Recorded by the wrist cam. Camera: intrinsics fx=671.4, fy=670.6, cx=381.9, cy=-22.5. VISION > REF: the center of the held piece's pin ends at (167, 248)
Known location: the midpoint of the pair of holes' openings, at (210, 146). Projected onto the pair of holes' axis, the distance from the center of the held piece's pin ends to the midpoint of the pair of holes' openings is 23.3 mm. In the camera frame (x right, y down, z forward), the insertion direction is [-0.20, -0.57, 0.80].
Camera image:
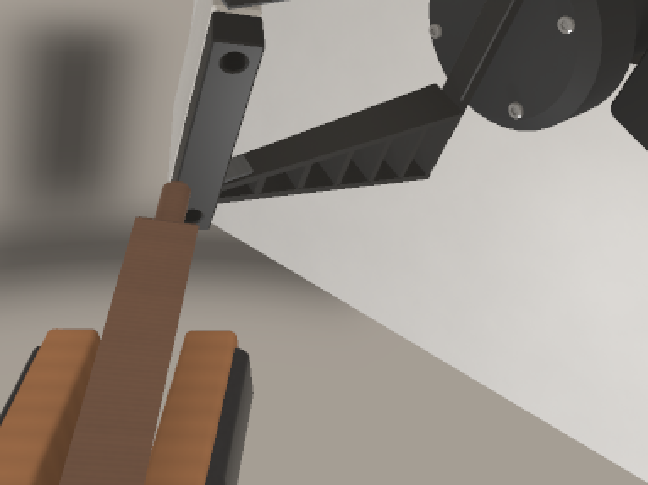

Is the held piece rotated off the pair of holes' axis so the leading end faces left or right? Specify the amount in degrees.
10.1° right
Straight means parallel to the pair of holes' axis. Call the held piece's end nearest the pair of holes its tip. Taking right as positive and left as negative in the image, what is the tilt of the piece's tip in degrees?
10.1°
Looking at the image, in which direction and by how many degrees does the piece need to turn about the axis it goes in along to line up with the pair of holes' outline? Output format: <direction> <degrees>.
clockwise 3.2
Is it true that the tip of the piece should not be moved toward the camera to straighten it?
Yes
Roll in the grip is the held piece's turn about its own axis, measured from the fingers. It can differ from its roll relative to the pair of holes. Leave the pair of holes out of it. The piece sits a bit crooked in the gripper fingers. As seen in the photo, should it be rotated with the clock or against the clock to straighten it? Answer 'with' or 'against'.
against
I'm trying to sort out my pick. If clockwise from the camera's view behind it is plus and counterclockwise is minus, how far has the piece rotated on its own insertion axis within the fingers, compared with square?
15.9°
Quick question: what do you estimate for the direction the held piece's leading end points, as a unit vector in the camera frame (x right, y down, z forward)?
[0.01, -0.70, 0.72]
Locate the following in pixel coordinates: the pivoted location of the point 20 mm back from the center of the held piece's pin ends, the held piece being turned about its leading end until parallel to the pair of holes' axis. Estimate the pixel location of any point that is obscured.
(159, 371)
